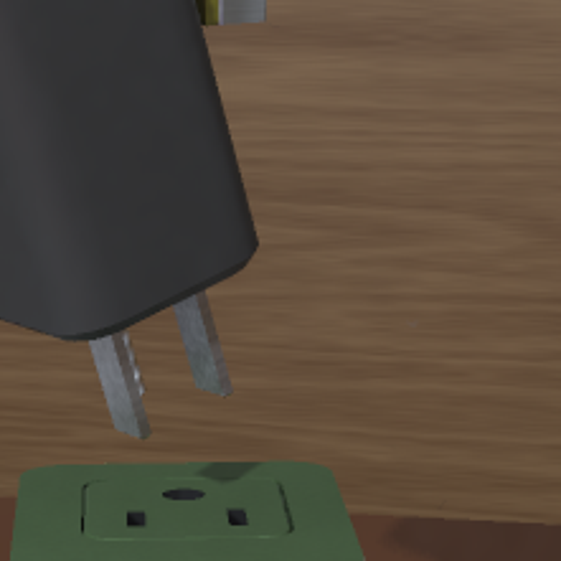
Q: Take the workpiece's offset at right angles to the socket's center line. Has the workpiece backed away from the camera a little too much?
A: Yes
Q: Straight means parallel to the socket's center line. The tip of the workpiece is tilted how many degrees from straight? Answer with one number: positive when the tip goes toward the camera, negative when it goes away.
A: -9°
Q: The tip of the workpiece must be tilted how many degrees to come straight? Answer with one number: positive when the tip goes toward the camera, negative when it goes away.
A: +9°
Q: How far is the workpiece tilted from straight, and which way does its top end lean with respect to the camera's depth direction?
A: 9 degrees, top end toward the camera
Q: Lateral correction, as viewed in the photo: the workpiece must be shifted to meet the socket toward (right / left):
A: Right
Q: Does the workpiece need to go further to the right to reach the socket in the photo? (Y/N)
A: Y
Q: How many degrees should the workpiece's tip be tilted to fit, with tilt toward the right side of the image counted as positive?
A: -15°
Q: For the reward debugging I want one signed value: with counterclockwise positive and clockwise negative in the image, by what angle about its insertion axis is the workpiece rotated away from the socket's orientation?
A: 31°
